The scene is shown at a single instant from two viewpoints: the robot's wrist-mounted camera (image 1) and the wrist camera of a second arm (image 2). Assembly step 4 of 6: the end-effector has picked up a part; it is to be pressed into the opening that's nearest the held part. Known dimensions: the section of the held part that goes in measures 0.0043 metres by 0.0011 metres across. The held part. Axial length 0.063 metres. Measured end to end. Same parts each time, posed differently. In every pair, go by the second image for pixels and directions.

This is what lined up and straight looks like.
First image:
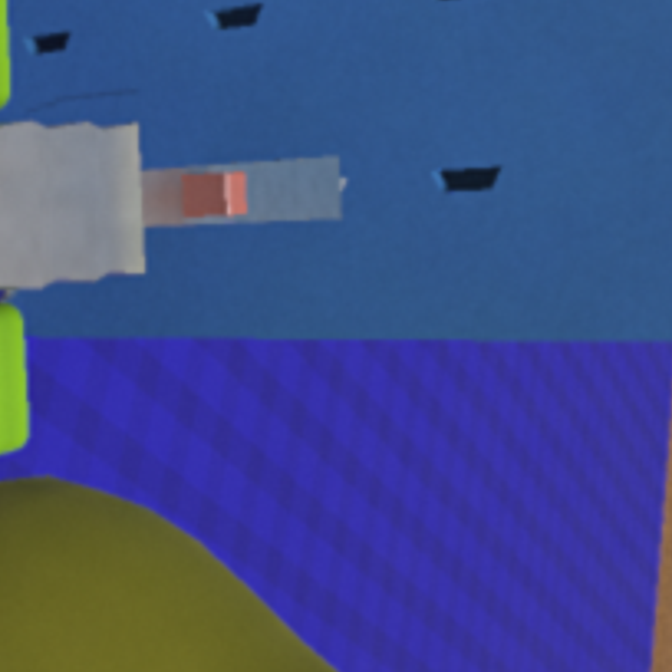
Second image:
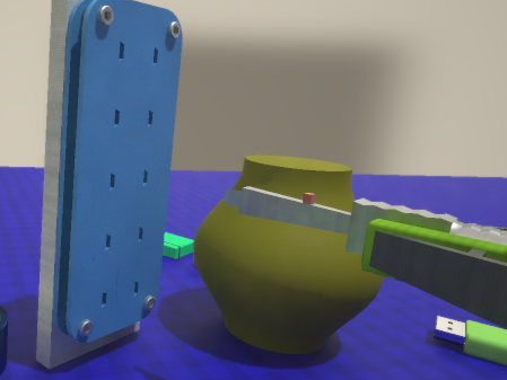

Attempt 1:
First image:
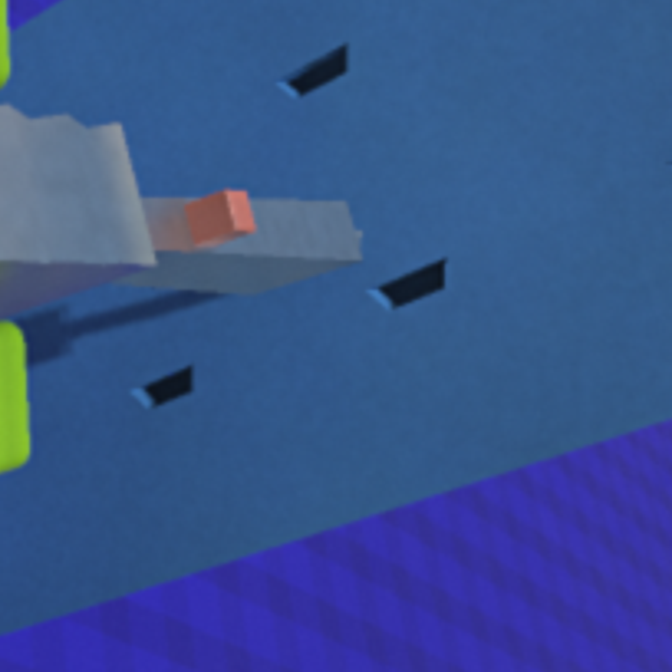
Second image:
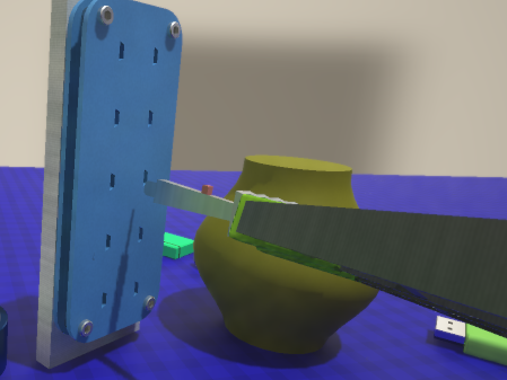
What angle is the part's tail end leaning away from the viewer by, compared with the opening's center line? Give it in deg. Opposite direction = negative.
-4
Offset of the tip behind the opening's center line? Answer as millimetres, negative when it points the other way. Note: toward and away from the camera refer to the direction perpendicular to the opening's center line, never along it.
-2.8
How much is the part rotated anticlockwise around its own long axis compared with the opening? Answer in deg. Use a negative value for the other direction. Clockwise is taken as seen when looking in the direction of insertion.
-6
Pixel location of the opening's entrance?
[145, 177]

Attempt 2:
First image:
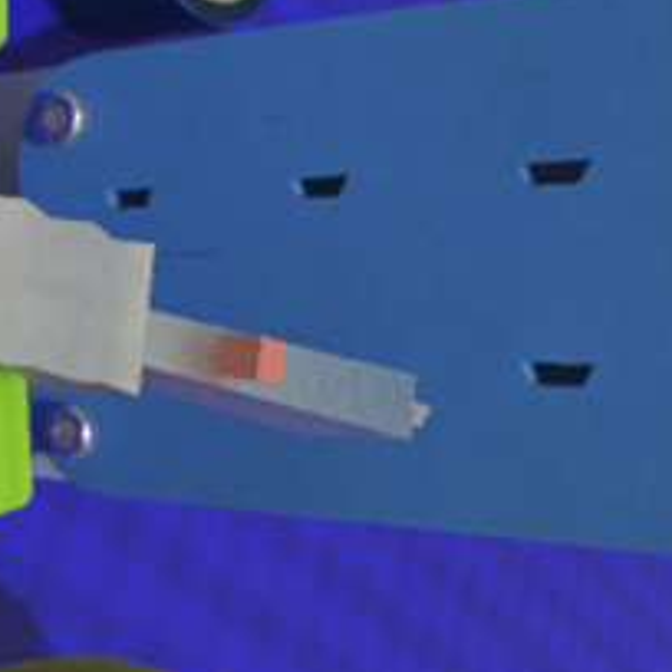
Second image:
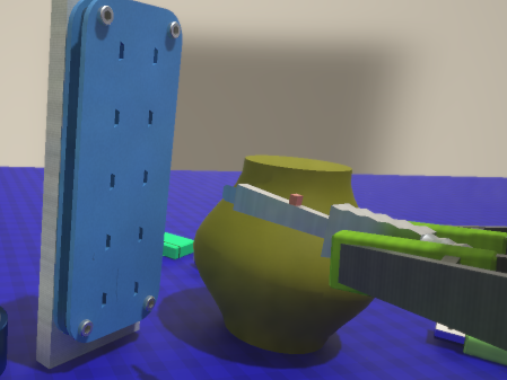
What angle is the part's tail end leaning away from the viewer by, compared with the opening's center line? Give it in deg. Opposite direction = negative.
-12
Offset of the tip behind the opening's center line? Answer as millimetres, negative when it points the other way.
0.1
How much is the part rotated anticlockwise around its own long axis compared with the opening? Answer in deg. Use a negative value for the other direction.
0
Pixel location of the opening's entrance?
[145, 177]

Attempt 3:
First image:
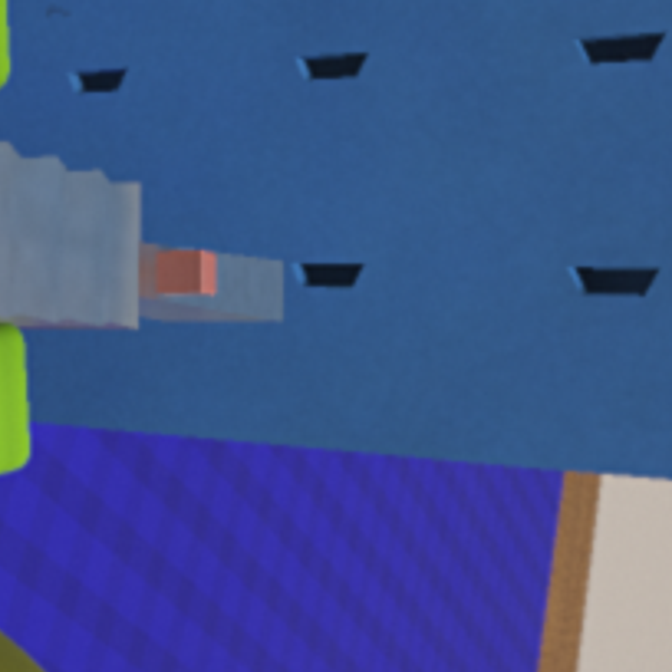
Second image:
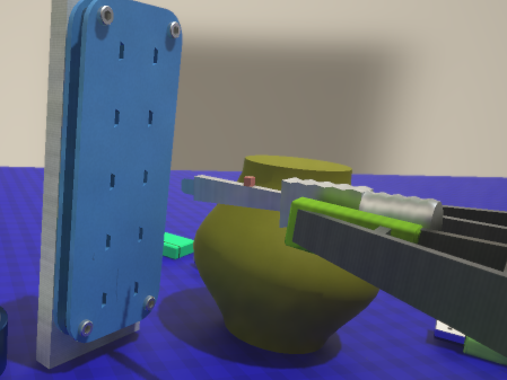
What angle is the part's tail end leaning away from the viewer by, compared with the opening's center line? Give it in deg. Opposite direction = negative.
-5
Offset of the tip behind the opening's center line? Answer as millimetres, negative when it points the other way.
1.1
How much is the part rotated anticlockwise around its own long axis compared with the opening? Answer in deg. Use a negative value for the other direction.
2
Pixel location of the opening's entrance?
[145, 177]
